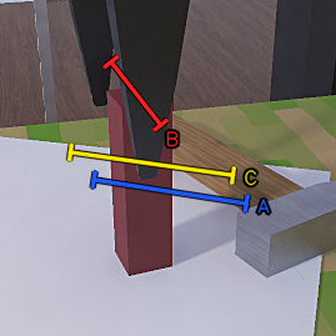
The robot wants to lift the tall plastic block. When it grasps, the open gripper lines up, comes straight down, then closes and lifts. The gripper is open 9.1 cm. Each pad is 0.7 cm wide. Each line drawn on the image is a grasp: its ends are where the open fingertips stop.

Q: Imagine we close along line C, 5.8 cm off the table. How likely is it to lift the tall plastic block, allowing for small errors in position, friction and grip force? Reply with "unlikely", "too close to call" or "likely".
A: likely
